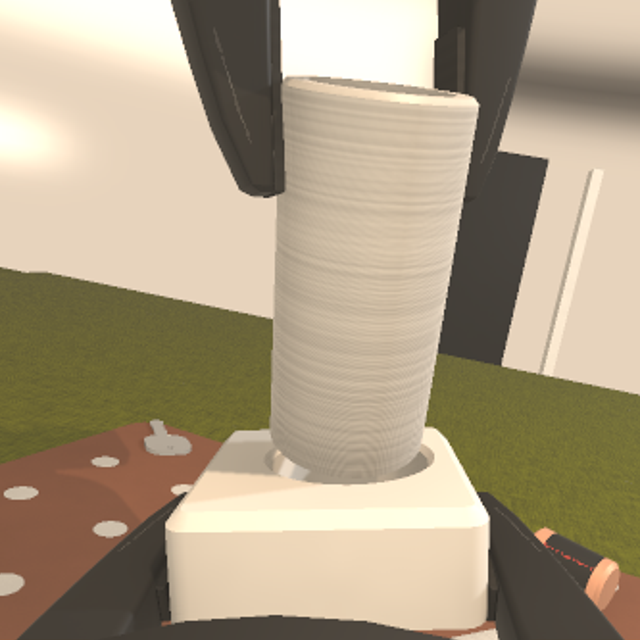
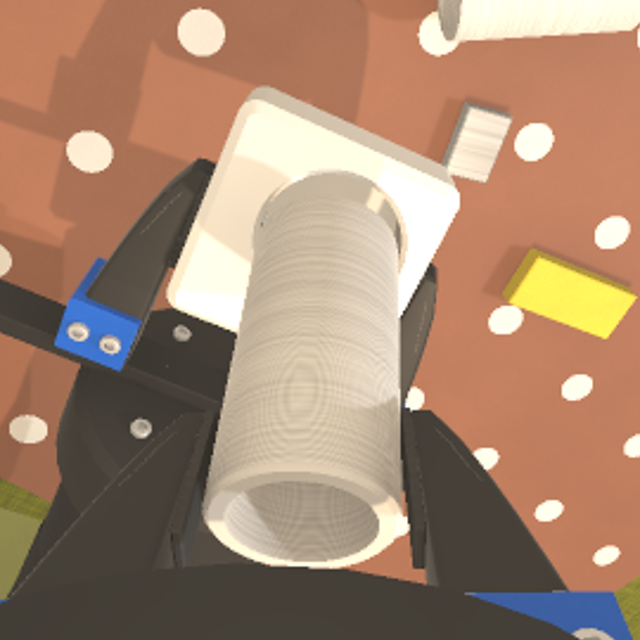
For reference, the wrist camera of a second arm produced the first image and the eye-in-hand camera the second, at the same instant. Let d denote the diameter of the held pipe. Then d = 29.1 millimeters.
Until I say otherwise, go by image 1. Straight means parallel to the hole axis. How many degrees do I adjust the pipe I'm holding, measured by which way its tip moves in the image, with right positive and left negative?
5°
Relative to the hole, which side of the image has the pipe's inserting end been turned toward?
Left
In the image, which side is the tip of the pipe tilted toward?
Left
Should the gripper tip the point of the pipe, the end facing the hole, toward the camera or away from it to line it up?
Toward the camera
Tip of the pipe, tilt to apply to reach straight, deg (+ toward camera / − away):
18°
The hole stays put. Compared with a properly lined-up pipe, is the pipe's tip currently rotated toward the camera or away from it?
The tip is rotated 18° away from the camera.
